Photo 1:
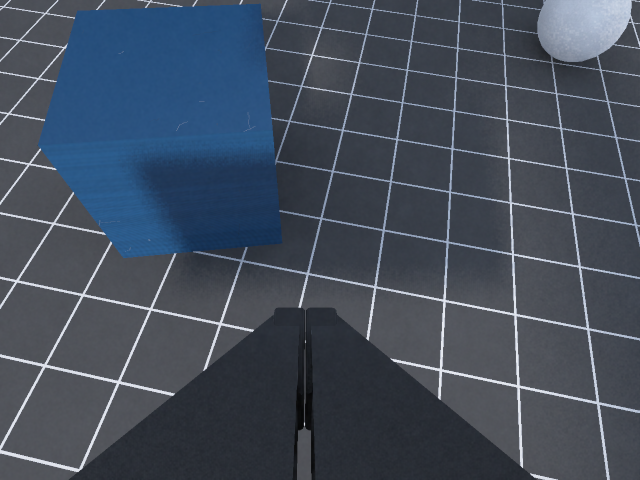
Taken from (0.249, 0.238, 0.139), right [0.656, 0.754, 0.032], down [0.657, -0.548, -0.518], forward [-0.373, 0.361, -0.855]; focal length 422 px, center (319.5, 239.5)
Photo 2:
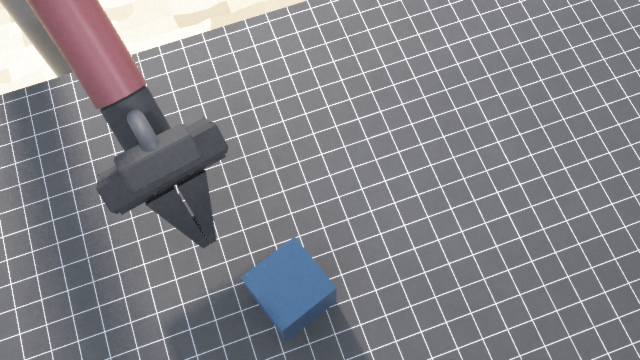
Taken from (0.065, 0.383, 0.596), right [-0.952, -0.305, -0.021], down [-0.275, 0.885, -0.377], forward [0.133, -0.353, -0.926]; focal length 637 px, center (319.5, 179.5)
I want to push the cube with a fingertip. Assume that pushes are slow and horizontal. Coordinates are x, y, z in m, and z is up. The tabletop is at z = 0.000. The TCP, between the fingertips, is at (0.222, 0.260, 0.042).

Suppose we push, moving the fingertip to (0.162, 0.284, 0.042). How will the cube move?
It slides, and turns counterclockwise by about 10° (seen from above).

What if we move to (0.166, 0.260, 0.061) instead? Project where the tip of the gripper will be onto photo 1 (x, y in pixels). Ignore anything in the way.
(161, 133)

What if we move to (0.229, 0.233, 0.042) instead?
(227, 432)

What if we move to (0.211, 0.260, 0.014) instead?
(283, 331)

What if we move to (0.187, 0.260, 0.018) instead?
(234, 270)

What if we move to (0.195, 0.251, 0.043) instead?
(208, 267)
